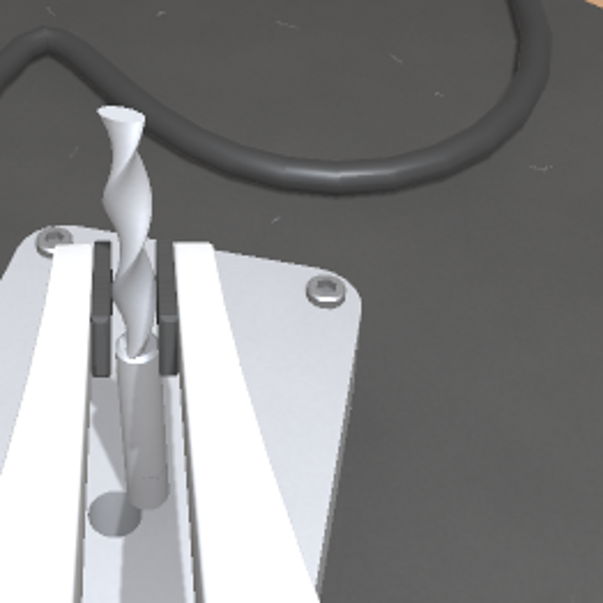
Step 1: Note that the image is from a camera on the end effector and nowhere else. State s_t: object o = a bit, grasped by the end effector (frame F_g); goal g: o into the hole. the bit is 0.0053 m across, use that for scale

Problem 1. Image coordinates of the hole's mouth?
(115, 513)
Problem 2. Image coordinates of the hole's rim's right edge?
(142, 513)
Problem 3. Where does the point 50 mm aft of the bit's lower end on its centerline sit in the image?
(125, 182)
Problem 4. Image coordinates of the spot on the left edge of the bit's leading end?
(131, 495)
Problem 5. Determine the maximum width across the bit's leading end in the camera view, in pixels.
34 px
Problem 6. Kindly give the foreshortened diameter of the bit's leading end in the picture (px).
28 px
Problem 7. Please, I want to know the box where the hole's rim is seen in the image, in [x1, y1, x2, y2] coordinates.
[88, 491, 141, 537]
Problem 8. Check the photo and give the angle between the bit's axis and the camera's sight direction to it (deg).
37.9°
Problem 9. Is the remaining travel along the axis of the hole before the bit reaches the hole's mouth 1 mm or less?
yes
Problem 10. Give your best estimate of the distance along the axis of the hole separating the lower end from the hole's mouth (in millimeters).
0.2 mm
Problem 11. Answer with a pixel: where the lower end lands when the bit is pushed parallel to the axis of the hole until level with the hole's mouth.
(148, 495)
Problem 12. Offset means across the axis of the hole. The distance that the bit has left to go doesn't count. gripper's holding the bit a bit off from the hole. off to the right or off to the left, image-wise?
to the right
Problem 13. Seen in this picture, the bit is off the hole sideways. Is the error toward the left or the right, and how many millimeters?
Toward the right, 4.2 mm
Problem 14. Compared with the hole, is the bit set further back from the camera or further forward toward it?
Further back
